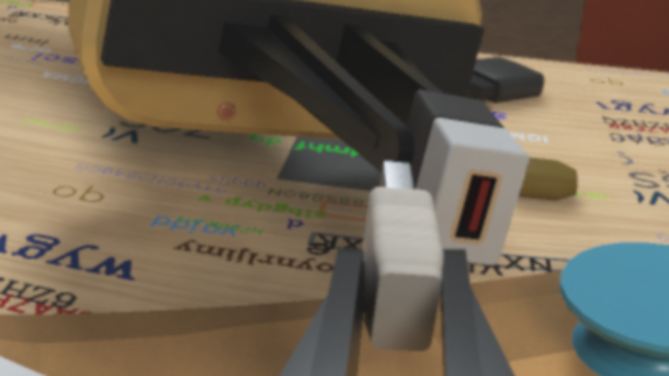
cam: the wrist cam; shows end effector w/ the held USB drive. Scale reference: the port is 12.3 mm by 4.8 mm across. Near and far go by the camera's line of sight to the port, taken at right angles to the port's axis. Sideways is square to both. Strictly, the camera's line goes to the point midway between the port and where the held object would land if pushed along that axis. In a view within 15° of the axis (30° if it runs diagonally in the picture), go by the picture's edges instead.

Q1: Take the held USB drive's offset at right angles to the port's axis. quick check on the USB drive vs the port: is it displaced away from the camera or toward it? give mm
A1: toward the camera, 10 mm
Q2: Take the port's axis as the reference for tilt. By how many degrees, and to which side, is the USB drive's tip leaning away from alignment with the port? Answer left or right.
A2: 7.7 degrees, right
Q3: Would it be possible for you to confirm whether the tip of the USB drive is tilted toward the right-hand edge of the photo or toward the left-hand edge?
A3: It is tilted toward the right-hand edge.
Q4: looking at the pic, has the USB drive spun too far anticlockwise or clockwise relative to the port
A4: anticlockwise
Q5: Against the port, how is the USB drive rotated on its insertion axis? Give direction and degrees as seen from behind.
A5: Anticlockwise 6.9°
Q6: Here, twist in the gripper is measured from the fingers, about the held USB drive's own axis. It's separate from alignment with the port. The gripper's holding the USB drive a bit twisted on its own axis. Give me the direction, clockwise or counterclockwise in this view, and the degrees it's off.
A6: Clockwise, 7.7°
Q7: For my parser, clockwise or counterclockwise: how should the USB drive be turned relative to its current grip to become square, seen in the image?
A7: counterclockwise
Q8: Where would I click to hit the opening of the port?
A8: [475, 207]
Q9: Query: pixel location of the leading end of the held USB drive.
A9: [392, 193]
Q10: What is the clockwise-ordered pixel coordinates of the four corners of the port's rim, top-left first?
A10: [471, 173], [497, 177], [479, 240], [453, 237]
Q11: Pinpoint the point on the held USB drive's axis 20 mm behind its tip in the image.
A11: [399, 255]
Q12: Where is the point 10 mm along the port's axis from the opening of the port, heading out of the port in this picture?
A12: [491, 233]
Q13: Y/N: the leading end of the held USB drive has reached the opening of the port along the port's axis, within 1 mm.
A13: Yes
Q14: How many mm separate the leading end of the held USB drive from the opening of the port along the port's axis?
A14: 1 mm
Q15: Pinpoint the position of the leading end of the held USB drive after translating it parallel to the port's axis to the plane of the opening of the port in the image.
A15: [391, 192]
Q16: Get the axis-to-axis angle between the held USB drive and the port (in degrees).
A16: 7.8
